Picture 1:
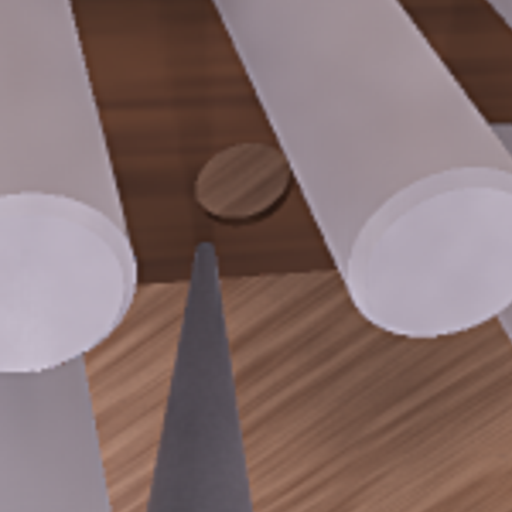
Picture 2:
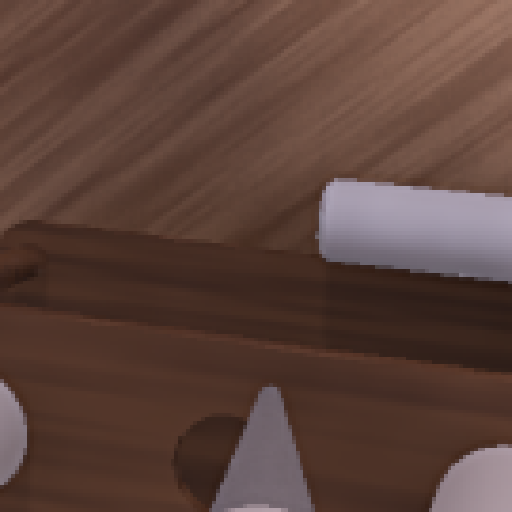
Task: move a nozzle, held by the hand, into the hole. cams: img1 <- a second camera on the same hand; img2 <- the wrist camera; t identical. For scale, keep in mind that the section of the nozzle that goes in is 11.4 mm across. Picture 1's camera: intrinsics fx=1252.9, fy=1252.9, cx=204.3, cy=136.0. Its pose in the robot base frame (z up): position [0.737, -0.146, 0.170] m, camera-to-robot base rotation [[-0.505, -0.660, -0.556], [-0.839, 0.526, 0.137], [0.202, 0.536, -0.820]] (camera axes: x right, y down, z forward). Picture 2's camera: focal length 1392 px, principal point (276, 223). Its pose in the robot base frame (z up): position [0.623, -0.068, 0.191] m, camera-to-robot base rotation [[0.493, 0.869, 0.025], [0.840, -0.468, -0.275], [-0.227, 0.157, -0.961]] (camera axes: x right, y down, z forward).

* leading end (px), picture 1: (205, 249)
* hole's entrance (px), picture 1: (244, 185)
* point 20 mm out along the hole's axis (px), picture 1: (287, 292)
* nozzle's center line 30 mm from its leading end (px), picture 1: (201, 428)
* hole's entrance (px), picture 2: (226, 468)
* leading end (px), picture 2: (269, 396)
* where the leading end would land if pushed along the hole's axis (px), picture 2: (270, 395)
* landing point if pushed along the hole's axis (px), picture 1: (204, 247)
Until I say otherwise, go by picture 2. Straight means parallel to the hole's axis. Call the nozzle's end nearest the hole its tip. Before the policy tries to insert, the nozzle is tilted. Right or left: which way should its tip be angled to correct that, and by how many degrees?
Right, 12 degrees
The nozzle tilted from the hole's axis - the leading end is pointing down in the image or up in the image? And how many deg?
up, 1 deg
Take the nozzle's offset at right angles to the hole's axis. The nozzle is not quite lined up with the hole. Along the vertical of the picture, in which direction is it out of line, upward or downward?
Upward
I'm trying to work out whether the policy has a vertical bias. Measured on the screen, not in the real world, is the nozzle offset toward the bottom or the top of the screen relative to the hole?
Top
